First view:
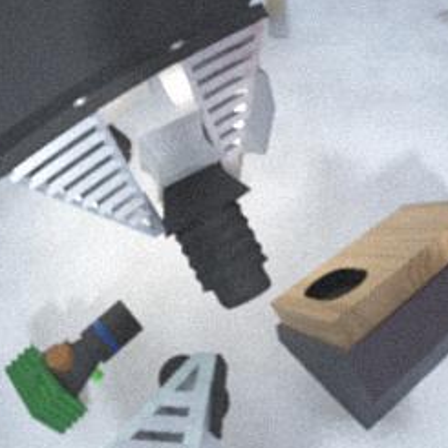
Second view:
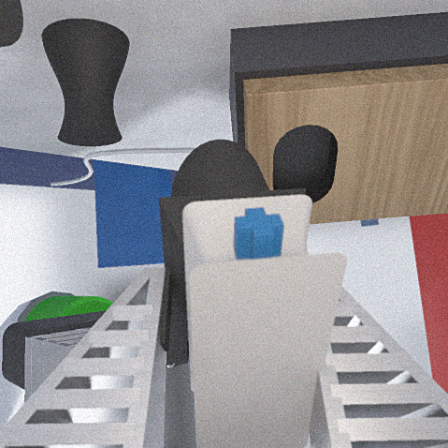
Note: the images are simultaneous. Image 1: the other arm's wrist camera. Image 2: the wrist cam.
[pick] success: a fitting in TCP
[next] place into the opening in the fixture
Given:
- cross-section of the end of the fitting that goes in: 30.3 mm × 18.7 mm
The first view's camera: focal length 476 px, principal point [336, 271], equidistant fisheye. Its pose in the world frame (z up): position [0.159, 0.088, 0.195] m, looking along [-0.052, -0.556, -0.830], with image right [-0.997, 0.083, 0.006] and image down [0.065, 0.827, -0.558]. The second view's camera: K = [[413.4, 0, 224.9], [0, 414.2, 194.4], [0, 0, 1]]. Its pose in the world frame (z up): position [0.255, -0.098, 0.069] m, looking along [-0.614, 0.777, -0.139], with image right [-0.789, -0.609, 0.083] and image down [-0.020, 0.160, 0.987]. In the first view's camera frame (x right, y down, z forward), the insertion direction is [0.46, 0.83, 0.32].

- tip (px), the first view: [246, 296]
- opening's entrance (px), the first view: [334, 283]
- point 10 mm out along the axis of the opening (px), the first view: [322, 261]
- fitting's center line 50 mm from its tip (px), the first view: [182, 172]
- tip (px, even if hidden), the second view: [214, 189]
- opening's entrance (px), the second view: [304, 168]
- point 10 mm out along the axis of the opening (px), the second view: [311, 186]
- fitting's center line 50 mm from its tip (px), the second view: [246, 321]
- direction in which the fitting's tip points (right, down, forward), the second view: [-0.15, -0.52, 0.84]
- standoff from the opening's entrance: 0.0146 m
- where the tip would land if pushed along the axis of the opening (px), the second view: [212, 161]
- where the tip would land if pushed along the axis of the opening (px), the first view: [266, 328]
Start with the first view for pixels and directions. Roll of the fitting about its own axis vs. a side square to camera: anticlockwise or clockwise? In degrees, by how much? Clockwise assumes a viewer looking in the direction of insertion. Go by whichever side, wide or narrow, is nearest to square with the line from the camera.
anticlockwise, 8 degrees
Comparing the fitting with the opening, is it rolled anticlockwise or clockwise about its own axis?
clockwise
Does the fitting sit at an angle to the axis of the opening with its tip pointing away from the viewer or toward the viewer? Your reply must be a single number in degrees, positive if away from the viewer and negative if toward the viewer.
-8
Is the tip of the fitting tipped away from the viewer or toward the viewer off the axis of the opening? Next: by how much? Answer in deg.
toward, 8 degrees
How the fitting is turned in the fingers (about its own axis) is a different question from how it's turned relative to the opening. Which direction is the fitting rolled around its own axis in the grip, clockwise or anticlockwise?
clockwise
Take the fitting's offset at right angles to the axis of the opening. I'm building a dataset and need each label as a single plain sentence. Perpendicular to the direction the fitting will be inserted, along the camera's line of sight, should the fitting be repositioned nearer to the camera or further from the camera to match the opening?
It should be repositioned further from the camera.
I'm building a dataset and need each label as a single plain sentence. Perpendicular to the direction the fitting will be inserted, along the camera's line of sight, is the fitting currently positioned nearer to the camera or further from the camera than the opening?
It is positioned nearer to the camera.
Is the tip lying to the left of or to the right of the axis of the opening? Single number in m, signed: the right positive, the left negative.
-0.0304
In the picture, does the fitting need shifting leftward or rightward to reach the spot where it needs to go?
It needs shifting rightward.
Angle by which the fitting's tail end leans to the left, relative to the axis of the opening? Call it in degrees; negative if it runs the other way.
-3
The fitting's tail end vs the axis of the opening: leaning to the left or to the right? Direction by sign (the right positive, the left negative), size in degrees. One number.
3
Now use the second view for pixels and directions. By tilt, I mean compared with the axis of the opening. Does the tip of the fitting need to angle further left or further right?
Further right
